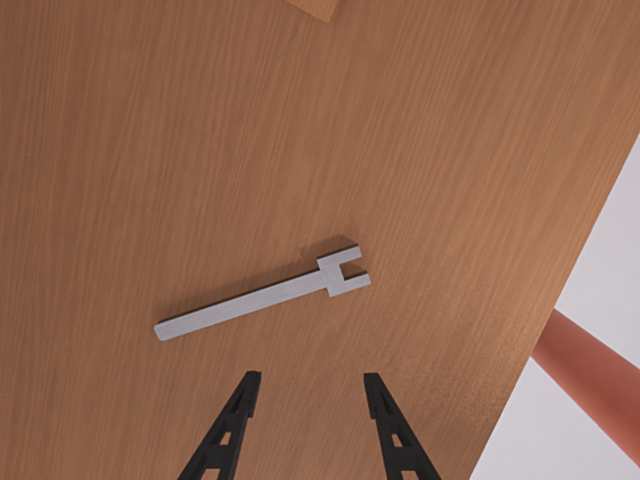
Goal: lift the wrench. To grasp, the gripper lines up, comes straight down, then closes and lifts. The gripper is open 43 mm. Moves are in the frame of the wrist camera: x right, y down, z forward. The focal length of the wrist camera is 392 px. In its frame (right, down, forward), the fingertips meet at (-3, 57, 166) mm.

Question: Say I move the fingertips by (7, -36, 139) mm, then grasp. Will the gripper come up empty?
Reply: Yes

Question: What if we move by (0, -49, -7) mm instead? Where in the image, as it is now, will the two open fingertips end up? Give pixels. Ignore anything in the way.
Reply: (258, 259) and (365, 261)

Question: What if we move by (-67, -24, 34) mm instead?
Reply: (139, 304) and (224, 305)
